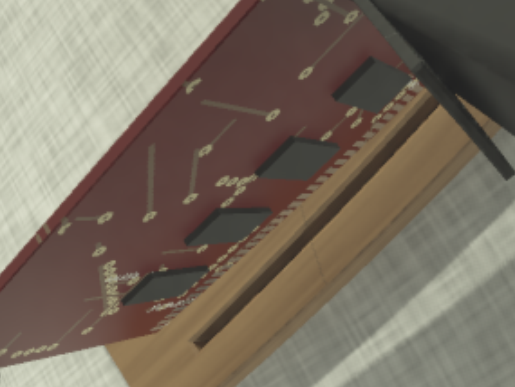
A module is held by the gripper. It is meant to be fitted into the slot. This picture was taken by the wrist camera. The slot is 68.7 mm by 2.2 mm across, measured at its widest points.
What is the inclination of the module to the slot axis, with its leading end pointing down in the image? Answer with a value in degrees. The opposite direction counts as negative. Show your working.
Leading end at x=289, y=208
50 mm back along its center line: x=75, y=214
If it were straight, that would be at x=60, y=186
The difference has a component of 26.2 px down in the image
At about 9.47 px/mm, that's 26.2 / 9.47 = 2.8 mm
Its back end leans asin(2.8 / 50) = 3° that way, so its leading end points up in the image
Final answer: -3
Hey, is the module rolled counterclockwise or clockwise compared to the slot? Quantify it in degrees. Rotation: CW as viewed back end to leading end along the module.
clockwise, 4°
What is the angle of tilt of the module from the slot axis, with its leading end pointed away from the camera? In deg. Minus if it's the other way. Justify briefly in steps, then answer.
Leading end at x=289, y=208
50 mm back along its center line: x=75, y=214
If it were straight, that would be at x=60, y=186
The difference has a component of 15.3 px toward the camera
At about 6.66 px/mm, that's 15.3 / 6.66 = 2.3 mm
Its back end leans asin(2.3 / 50) = 3° that way, so its leading end points away from the camera
Final answer: 3
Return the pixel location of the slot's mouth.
x=317, y=223
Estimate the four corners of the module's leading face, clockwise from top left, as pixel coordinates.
x=157, y=321, x=437, y=60, x=444, y=68, x=161, y=328
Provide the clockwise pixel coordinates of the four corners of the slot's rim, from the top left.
x=449, y=72, x=458, y=81, x=199, y=349, x=193, y=340
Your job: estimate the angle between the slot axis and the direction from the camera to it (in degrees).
27°
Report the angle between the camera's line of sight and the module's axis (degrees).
26°
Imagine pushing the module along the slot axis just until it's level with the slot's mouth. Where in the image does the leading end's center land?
x=318, y=211
